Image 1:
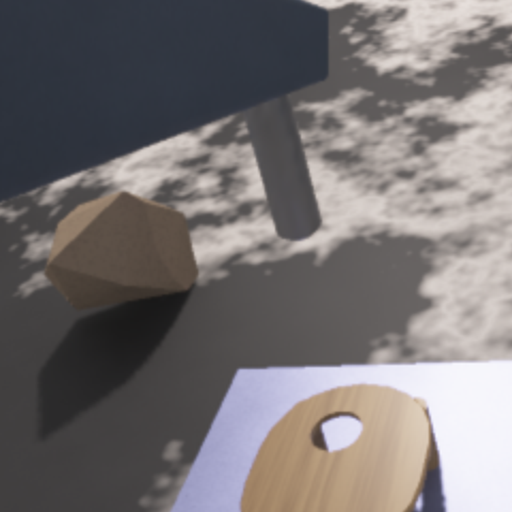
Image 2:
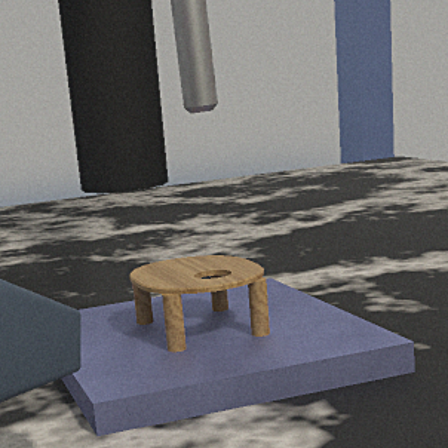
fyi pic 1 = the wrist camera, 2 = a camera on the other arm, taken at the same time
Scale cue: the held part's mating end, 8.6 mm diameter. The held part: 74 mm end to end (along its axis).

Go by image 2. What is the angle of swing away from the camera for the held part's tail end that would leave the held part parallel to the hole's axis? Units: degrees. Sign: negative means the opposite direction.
-1

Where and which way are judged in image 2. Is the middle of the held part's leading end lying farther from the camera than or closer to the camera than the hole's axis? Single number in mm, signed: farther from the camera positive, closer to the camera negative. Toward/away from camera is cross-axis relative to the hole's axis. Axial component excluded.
-6.2

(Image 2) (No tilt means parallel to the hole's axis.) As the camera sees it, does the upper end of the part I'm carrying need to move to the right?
Yes
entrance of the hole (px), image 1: (336, 430)
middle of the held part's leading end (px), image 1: (300, 232)
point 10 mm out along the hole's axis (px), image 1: (324, 391)
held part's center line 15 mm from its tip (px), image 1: (282, 164)
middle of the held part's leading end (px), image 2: (201, 112)
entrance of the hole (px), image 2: (212, 274)
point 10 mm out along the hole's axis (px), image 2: (209, 237)
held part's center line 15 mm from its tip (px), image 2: (194, 49)
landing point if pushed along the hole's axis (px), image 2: (215, 278)
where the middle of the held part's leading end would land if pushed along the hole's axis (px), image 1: (350, 407)
